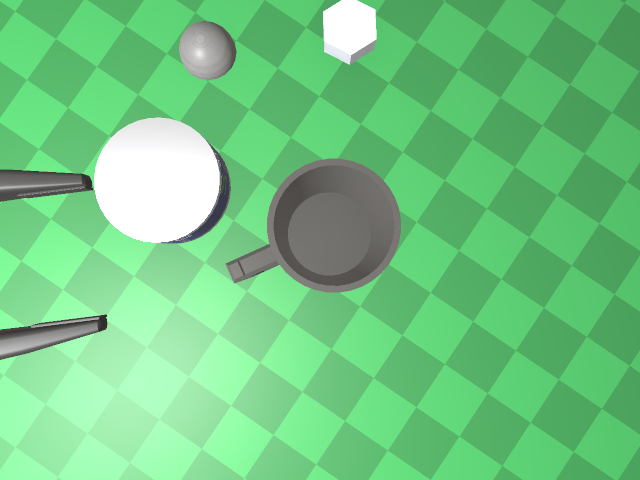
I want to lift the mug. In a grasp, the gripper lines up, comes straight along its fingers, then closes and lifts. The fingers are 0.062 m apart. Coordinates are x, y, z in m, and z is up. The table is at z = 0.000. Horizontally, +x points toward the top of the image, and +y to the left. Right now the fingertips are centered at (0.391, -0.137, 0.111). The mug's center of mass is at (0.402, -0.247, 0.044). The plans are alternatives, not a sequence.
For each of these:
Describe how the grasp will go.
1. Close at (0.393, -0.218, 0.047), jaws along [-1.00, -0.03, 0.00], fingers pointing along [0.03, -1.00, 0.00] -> A finger hits the can on the way in.
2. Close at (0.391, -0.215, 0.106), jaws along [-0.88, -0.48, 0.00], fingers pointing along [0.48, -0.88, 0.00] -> The fingers miss it, and close on air.
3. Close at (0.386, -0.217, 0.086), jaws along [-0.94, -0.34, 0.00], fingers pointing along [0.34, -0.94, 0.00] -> It's held firmly, and lifts cleanly.
